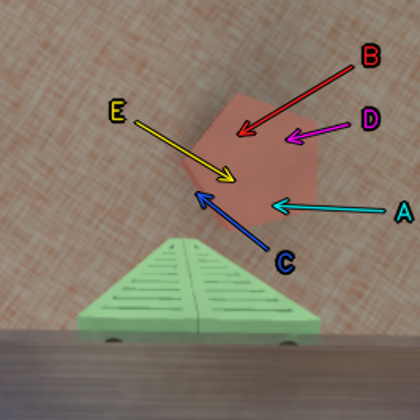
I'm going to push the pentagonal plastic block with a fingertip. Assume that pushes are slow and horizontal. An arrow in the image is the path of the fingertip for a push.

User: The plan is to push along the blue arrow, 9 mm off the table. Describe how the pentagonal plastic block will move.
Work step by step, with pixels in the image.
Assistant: The push goes from [267, 249] to [198, 194].
In the image, it goes mostly left.
The center of mass is at [249, 164].
The push's line passes below the center of mass.
Pushing left, below the center of mass, turns it clockwise.
Answer: It slides, and turns clockwise by about 40° (seen from above).
